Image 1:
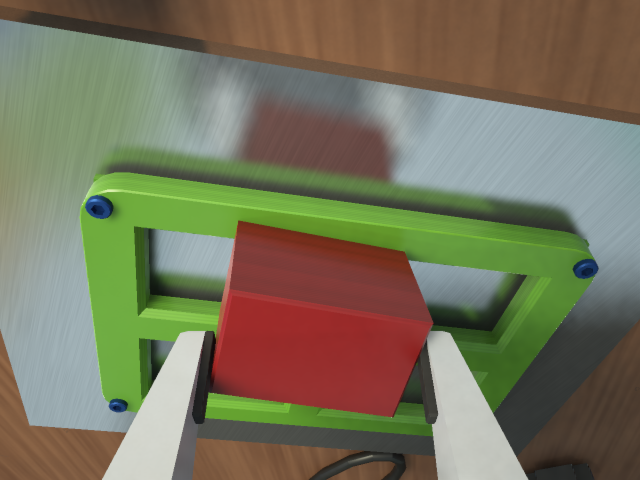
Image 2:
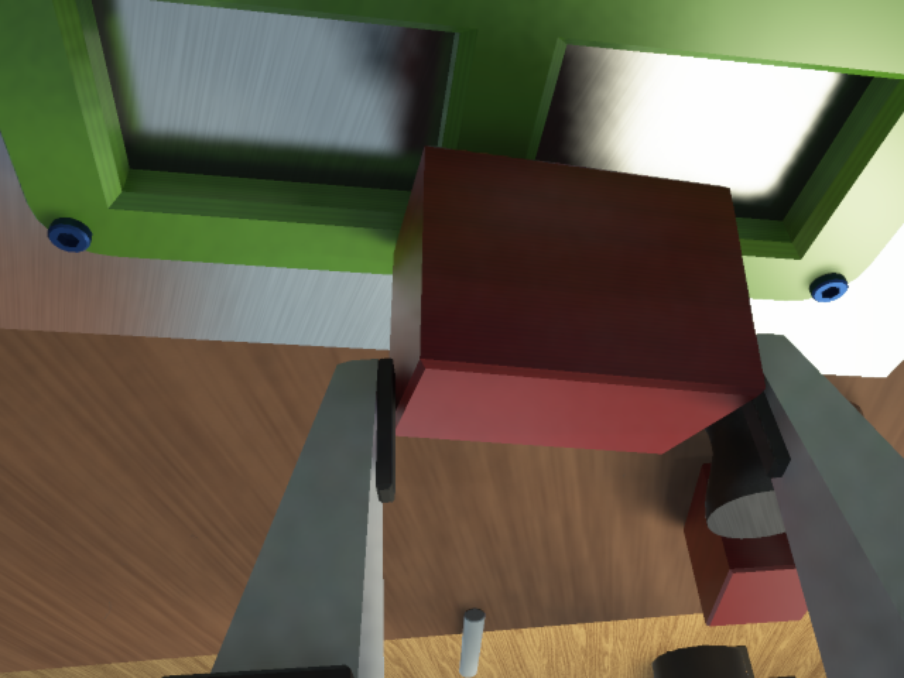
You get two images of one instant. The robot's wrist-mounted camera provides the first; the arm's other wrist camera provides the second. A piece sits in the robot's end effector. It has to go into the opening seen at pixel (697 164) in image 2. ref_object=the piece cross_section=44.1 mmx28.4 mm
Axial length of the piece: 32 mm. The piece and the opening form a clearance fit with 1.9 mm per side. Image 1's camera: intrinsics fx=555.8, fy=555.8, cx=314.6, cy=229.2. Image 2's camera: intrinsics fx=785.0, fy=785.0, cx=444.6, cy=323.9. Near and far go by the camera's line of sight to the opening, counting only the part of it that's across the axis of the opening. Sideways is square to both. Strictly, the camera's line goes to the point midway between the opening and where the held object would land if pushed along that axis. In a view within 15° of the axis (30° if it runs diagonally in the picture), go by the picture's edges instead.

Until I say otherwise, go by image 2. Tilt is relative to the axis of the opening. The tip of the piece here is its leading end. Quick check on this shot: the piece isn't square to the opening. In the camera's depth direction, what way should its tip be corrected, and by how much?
Away from the camera, 12°

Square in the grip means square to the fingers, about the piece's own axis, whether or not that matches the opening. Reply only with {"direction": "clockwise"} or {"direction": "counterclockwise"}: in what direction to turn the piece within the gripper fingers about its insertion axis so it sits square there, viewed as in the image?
{"direction": "counterclockwise"}

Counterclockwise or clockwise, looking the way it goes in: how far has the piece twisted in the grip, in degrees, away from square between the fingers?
clockwise, 14 degrees

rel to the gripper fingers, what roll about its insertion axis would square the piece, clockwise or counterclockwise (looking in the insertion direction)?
counterclockwise

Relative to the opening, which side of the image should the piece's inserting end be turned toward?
Left

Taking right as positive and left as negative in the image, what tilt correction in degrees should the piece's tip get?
-7°

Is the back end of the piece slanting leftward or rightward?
It slants leftward.

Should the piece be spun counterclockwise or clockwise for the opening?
Counterclockwise

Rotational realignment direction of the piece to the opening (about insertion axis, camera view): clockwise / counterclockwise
counterclockwise

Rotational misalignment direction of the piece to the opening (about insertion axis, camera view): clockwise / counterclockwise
clockwise

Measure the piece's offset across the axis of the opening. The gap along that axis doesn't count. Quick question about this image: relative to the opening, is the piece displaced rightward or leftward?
It's displaced leftward.
